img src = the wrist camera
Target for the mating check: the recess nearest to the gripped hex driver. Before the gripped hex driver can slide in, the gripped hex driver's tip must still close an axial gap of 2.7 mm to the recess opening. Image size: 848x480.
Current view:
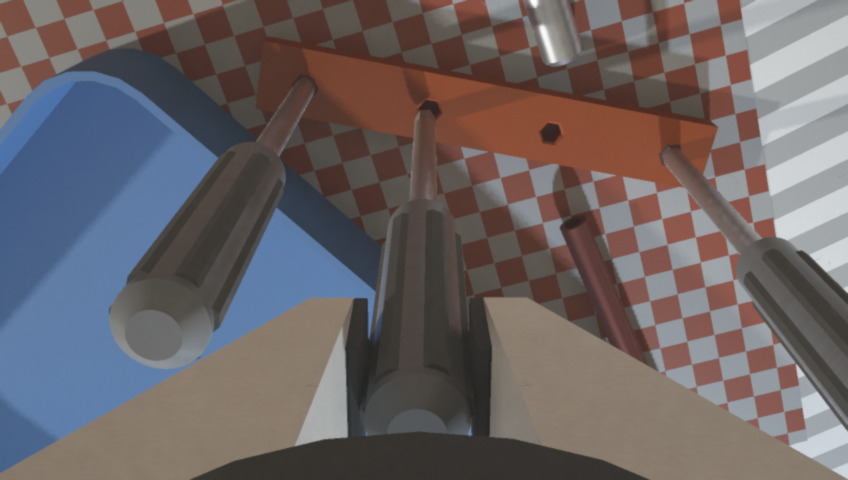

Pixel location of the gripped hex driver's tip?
[425, 118]

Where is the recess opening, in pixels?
[429, 110]

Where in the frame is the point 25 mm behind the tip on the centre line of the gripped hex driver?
[424, 142]

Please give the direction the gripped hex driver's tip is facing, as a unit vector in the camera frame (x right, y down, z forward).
[0.00, -0.37, 0.93]

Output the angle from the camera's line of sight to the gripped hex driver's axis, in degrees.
14.4

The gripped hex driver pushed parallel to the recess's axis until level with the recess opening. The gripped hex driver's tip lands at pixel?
[425, 116]

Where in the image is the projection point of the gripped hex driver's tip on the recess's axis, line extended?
[429, 112]

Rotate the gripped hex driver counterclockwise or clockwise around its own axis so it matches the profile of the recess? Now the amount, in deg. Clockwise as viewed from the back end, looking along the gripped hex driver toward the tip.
10.5° clockwise

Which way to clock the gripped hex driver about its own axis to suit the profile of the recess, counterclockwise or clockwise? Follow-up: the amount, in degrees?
10.5° clockwise

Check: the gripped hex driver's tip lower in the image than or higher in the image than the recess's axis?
lower
